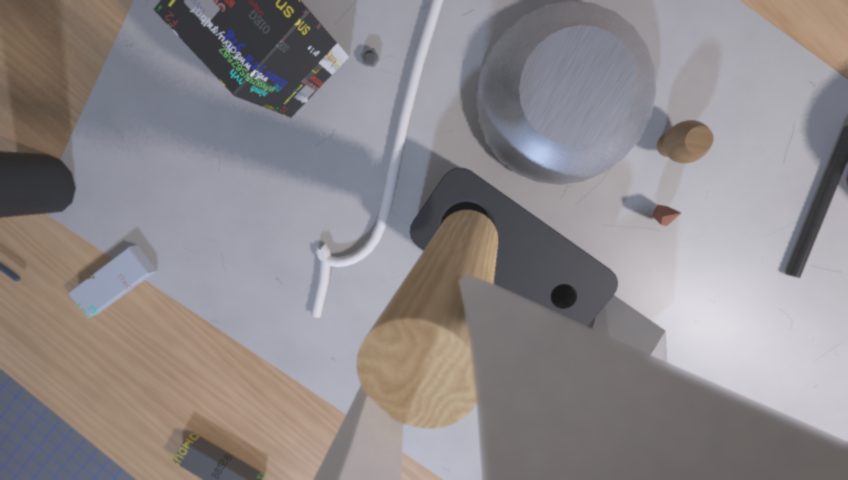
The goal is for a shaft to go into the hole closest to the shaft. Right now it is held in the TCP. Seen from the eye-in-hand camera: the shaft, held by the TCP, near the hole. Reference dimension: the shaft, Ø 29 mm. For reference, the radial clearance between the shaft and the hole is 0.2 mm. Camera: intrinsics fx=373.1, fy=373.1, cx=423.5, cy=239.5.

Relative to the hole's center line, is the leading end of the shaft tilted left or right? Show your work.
Leading end at [467, 239]
50 mm back along its center line: [452, 280]
If it were straight, that would be at [473, 261]
The difference has a component of 20.5 px left
At about 2.83 px/mm, that's 20.5 / 2.83 = 7.2 mm
Its tail end leans asin(7.2 / 50) = 8° that way, so its leading end points right
=> right

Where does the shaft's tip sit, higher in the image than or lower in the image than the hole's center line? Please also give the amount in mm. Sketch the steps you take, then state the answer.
Leading end at [467, 239], hole at [466, 228]
Gap along the axis ≈ 29.3 mm
Pushed straight in, it lands at [465, 231]
Its miss has a component of 3.0 px down in the image
Scale that way ≈ 1.77 px/mm
Offset = 3.0 / 1.77 = 1.7 mm
=> lower, 1.7 mm

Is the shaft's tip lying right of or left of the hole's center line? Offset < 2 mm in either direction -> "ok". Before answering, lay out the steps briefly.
Leading end at [467, 239], hole at [466, 228]
Gap along the axis ≈ 29.3 mm
Pushed straight in, it lands at [465, 231]
Its miss has a component of 0.6 px left
Scale that way ≈ 1.79 px/mm
Offset = 0.6 / 1.79 = 0.3 mm
=> ok

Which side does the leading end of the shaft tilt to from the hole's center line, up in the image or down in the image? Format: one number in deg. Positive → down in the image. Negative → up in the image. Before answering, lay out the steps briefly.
Leading end at [467, 239]
50 mm back along its center line: [452, 280]
If it were straight, that would be at [473, 261]
The difference has a component of 20.0 px down in the image
At about 2.74 px/mm, that's 20.0 / 2.74 = 7.3 mm
Its tail end leans asin(7.3 / 50) = 8° that way, so its leading end points up in the image
=> -8
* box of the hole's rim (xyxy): [439, 201, 492, 253]
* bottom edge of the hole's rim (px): [465, 253]
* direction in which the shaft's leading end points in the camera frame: [0.22, -0.30, 0.93]
